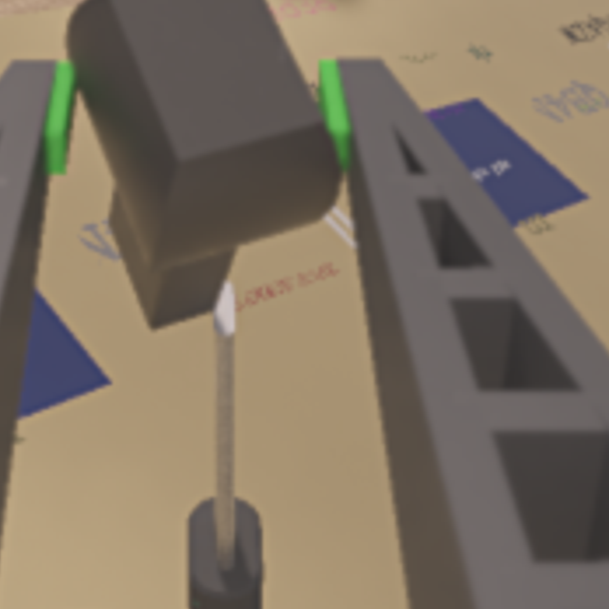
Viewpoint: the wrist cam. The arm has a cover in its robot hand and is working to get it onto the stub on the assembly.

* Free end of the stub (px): (223, 307)
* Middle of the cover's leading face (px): (161, 265)
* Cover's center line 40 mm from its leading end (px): (211, 66)
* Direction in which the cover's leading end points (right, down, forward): [-0.13, 0.51, 0.85]
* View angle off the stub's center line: 46 degrees
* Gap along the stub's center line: 2.9 mm
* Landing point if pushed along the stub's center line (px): (162, 285)
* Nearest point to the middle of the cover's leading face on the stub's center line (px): (223, 287)
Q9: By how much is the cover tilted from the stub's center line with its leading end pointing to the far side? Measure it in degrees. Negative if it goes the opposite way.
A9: +23
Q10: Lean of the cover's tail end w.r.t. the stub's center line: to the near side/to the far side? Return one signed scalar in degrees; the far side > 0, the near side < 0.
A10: -23
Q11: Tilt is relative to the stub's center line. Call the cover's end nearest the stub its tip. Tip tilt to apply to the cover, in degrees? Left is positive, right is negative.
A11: -8°
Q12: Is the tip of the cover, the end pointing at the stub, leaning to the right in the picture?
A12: No
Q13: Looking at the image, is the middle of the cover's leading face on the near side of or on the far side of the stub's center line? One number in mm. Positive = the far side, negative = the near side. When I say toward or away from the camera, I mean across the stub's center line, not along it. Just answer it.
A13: +3.8
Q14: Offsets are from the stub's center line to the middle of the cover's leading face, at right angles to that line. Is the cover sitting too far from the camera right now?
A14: Yes
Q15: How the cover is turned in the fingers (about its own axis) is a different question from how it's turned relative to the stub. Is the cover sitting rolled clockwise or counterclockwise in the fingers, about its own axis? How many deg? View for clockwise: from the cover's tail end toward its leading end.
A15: Counterclockwise, 21 degrees
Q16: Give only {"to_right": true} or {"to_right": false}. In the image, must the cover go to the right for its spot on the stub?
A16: {"to_right": true}
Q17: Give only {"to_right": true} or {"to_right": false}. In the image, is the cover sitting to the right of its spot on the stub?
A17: {"to_right": false}
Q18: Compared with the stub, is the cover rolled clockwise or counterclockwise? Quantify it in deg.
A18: Counterclockwise, 22 degrees
